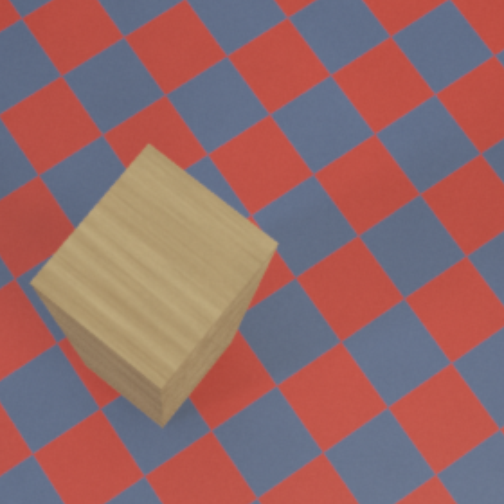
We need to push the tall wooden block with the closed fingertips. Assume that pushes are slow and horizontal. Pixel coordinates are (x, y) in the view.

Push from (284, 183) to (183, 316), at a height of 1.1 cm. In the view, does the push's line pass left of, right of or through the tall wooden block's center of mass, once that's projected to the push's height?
Through it

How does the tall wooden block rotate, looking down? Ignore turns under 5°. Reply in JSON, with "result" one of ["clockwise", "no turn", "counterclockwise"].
{"result": "no turn"}
